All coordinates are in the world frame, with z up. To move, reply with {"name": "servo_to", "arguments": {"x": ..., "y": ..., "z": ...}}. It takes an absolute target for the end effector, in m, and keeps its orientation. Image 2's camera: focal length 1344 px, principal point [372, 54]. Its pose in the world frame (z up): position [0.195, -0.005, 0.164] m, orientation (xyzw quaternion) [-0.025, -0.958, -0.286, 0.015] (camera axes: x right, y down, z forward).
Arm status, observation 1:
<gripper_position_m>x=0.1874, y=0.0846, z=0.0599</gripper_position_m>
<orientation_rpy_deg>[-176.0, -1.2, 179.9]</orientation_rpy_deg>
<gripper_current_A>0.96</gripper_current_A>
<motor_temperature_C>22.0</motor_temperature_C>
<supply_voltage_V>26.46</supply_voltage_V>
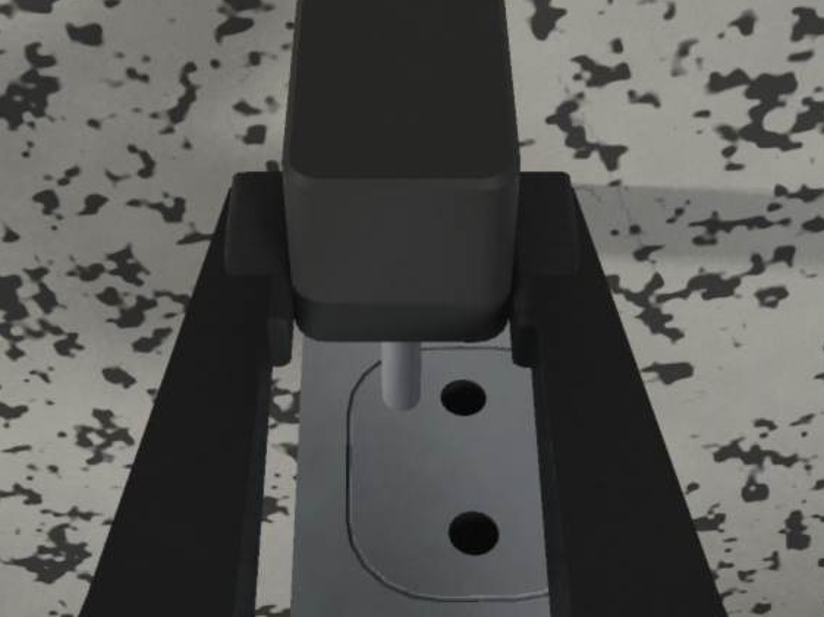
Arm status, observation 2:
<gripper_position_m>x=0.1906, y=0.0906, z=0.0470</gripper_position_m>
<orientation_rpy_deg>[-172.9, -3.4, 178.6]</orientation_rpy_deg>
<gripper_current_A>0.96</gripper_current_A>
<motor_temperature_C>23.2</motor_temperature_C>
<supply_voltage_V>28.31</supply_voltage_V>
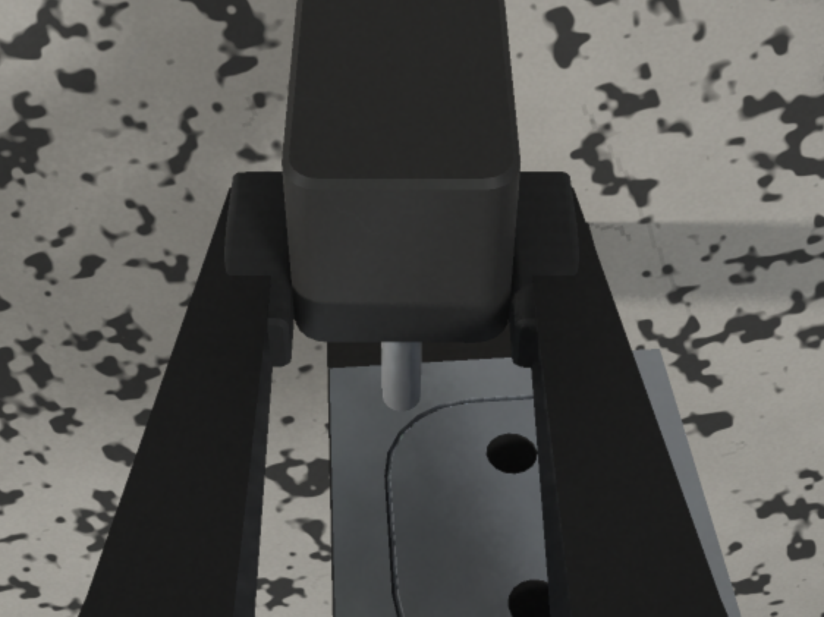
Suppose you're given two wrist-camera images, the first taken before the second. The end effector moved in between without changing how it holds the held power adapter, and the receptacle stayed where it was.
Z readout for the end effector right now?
0.0470 m
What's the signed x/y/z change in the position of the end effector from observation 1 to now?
x=0.0032, y=0.0060, z=-0.0129
